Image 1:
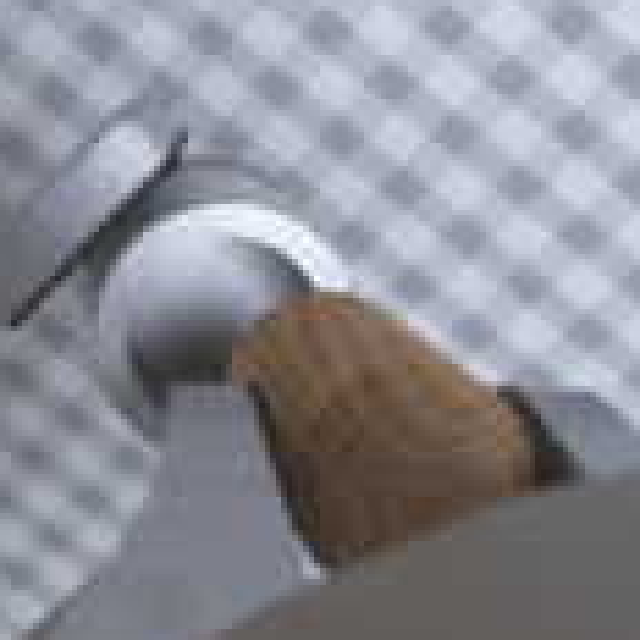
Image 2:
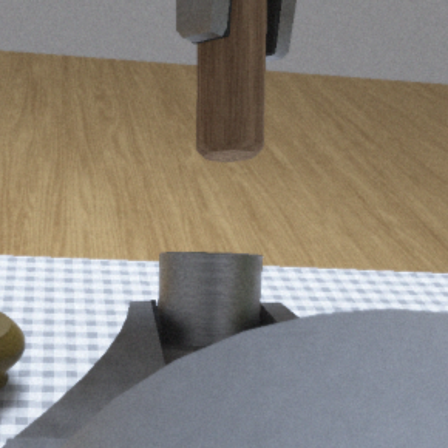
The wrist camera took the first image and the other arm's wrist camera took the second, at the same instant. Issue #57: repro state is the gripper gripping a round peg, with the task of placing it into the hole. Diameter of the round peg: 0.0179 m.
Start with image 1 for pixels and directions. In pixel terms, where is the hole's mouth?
[226, 335]
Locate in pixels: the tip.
[321, 386]
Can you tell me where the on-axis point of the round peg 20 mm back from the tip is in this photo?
[355, 424]
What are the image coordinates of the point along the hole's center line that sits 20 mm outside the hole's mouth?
[244, 377]
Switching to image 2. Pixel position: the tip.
[229, 156]
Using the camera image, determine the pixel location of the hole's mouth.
[210, 254]
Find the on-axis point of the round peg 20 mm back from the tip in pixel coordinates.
[230, 78]
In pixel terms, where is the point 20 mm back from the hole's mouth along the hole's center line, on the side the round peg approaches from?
[214, 176]
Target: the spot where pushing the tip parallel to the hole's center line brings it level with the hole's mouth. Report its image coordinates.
[224, 255]
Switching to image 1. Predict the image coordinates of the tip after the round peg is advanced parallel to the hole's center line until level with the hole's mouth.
[290, 331]
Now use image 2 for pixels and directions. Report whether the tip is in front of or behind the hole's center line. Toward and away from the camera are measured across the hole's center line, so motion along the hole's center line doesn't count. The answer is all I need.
Behind
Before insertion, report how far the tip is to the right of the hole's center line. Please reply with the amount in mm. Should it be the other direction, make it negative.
4
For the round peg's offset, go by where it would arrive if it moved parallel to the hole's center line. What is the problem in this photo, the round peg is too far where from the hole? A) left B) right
B
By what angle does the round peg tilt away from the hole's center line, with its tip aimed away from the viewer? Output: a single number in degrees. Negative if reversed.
-3
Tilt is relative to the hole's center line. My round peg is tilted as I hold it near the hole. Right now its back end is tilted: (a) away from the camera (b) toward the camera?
a
